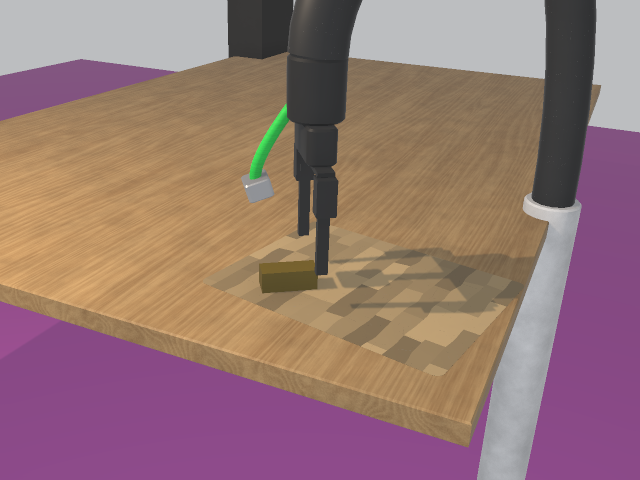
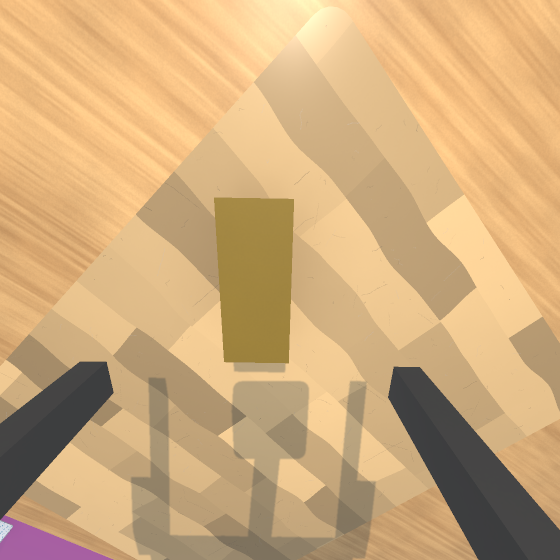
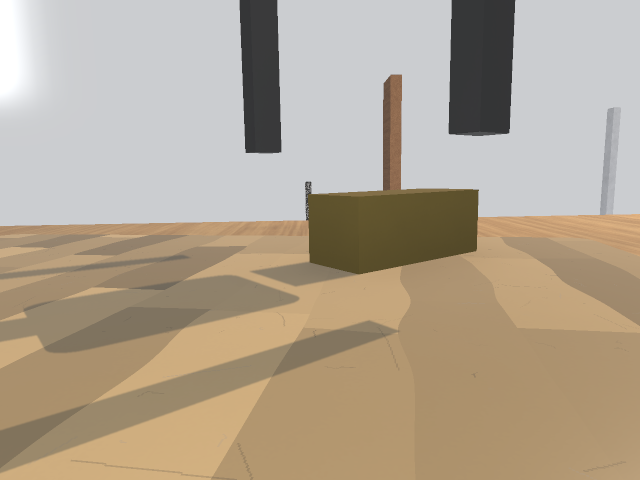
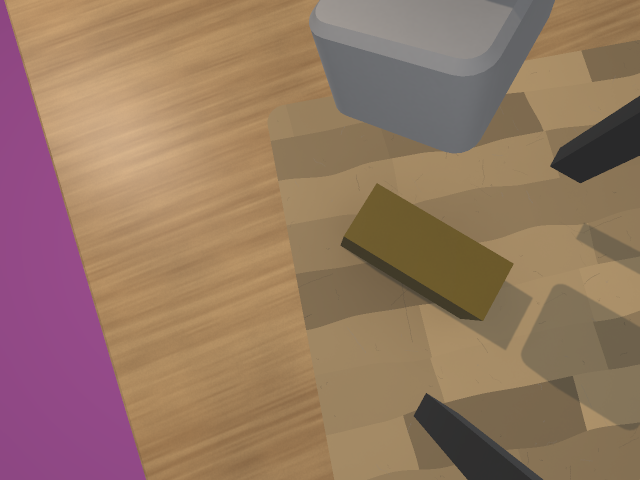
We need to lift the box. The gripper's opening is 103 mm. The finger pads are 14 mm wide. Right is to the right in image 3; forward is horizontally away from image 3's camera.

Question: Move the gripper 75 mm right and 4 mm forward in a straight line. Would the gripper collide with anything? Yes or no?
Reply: No
